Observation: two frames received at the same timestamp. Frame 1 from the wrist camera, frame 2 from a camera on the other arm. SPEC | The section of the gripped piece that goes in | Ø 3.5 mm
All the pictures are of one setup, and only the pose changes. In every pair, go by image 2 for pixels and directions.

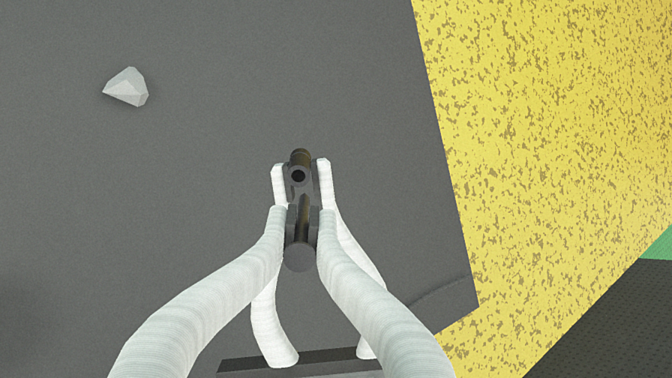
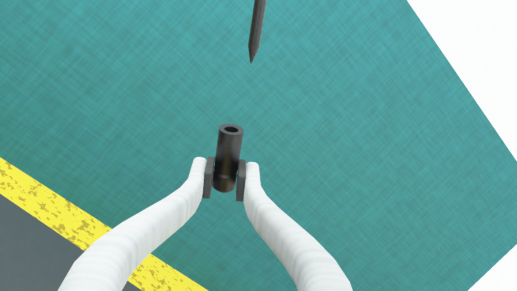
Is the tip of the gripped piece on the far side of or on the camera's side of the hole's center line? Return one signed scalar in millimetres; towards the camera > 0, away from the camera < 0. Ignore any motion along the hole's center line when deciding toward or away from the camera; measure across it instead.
-1.8
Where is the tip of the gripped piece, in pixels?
(250, 63)
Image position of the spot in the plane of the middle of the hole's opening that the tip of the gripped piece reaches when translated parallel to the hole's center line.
(241, 128)
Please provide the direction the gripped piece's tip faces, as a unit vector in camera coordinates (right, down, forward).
[-0.16, 0.88, 0.45]

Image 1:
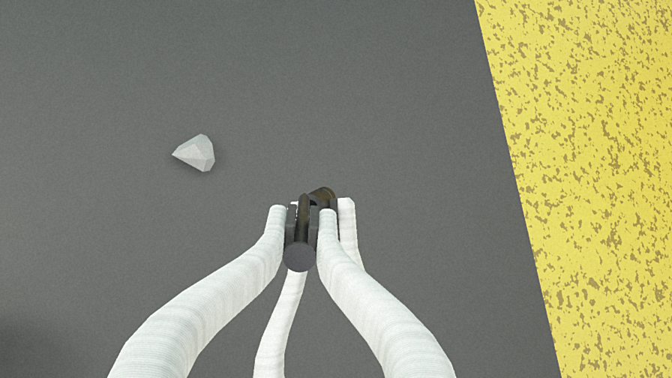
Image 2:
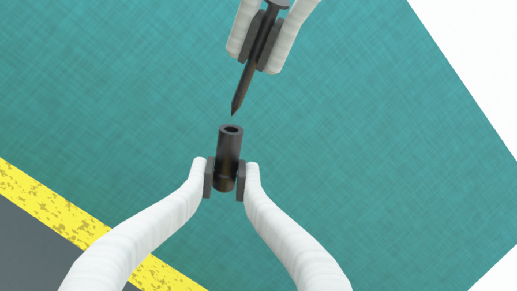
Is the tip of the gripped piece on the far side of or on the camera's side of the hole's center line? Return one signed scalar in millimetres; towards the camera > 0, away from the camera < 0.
-4.9
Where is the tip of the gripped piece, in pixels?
(231, 115)
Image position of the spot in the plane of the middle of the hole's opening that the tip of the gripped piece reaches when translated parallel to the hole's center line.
(230, 122)
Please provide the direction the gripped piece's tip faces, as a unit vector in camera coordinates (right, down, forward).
[-0.33, 0.69, 0.64]

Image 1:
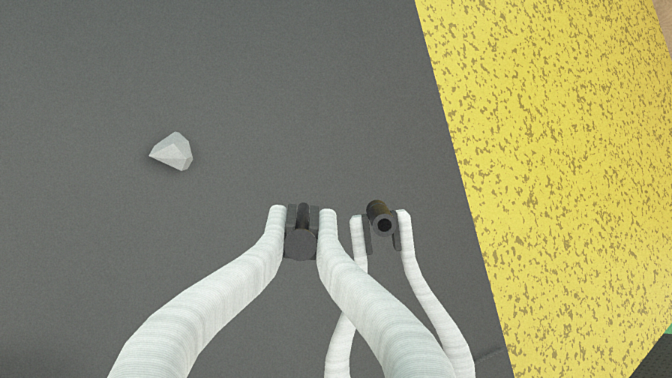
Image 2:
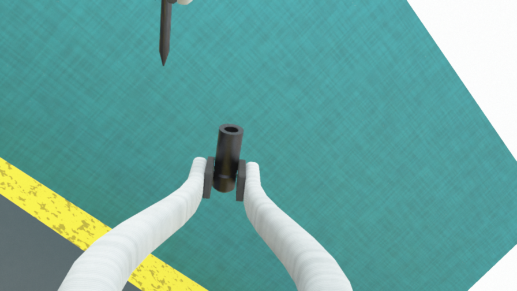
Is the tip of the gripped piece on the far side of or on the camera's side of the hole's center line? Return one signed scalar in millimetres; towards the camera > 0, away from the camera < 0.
-16.7
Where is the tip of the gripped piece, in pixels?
(163, 65)
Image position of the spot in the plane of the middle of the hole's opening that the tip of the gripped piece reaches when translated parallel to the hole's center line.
(161, 102)
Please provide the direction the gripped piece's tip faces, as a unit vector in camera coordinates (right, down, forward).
[-0.16, 0.88, 0.45]

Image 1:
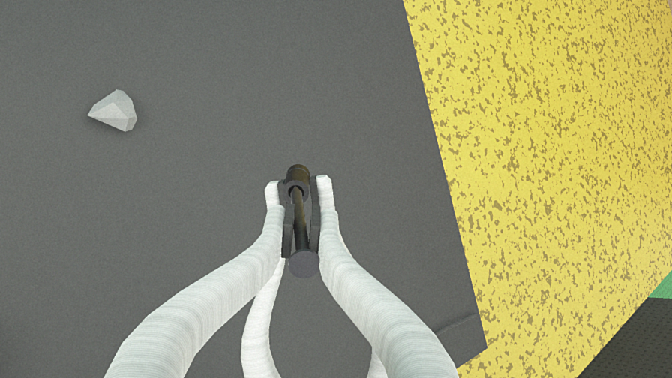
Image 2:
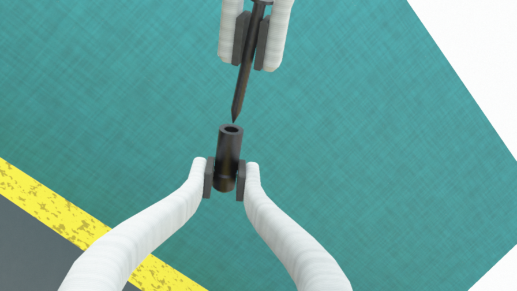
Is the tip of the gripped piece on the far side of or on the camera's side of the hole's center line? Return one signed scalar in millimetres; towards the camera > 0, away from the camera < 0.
-2.3
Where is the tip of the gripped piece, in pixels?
(233, 122)
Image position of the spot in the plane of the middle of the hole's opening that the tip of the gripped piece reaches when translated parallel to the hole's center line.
(232, 126)
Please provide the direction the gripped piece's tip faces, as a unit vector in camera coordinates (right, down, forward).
[-0.22, 0.77, 0.60]
